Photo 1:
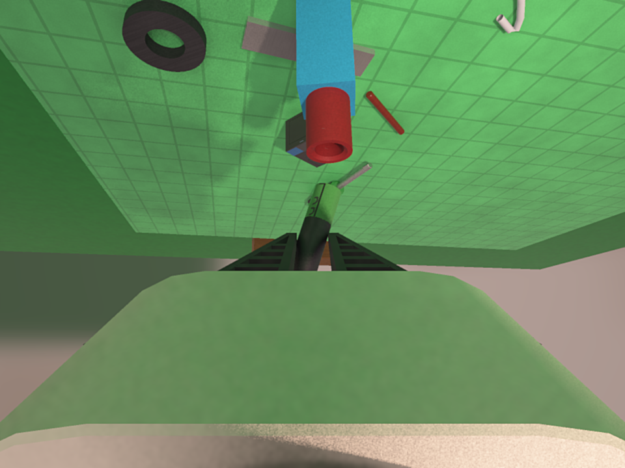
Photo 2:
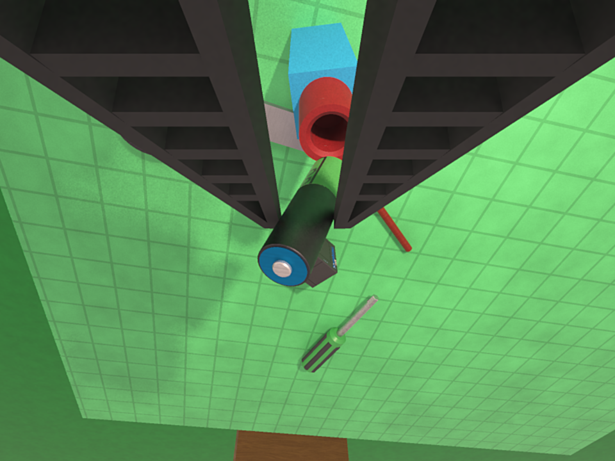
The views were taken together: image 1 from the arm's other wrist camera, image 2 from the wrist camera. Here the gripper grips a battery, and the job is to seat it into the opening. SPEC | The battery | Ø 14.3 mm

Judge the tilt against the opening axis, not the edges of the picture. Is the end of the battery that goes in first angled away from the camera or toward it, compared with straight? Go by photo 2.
away
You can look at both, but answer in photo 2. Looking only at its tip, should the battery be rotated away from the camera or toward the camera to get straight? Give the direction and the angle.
Toward the camera, 5°
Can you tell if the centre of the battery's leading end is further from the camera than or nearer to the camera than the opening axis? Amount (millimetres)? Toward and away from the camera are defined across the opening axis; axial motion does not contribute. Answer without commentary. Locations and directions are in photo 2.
Further, 5.8 mm
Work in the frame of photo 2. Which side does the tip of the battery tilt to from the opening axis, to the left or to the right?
Right
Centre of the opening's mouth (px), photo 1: [329, 152]
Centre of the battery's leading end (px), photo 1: [328, 189]
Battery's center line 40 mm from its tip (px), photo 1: [305, 259]
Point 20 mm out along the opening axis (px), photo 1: [330, 187]
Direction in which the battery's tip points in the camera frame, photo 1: [0.29, -0.90, 0.31]
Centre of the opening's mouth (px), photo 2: [330, 135]
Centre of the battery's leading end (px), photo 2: [331, 174]
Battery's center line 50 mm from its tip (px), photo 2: [282, 267]
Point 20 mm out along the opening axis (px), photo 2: [334, 161]
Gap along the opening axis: 18.6 mm
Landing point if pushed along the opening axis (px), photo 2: [328, 149]
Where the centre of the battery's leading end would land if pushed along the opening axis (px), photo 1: [327, 157]
